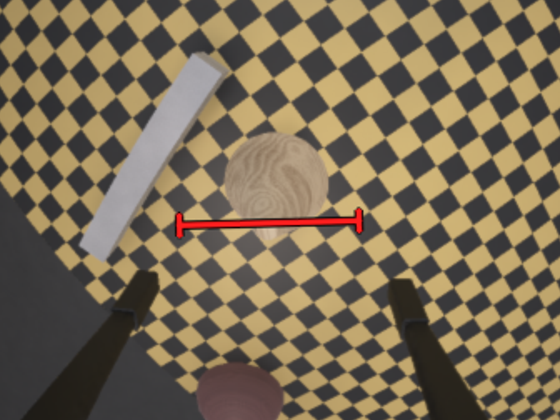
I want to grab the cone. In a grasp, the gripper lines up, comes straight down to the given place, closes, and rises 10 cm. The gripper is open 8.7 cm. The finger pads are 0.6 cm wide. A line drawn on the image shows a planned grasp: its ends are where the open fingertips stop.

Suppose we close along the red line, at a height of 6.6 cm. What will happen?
It's held firmly, and lifts cleanly.
